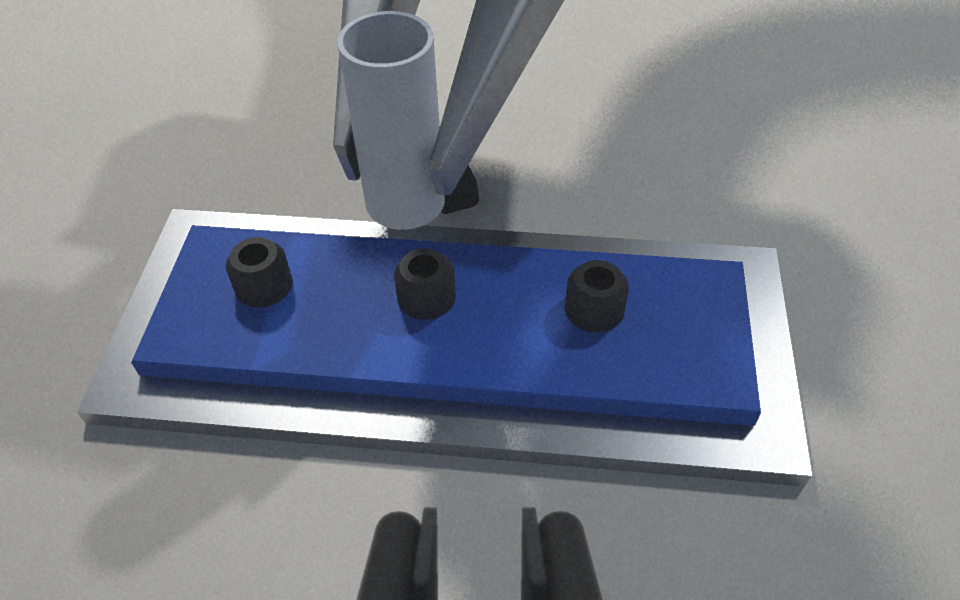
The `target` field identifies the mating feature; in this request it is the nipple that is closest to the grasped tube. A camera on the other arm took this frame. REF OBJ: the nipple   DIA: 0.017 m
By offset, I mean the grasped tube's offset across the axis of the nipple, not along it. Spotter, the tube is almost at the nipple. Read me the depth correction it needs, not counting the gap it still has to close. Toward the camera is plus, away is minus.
-2 mm

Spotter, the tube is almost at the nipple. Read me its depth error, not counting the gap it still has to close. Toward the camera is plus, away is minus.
+2 mm

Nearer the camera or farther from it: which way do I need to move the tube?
Farther from it.

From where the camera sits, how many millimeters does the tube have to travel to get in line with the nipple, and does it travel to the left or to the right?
3 mm, to the right

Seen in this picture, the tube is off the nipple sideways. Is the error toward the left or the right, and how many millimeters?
Toward the left, 3 mm
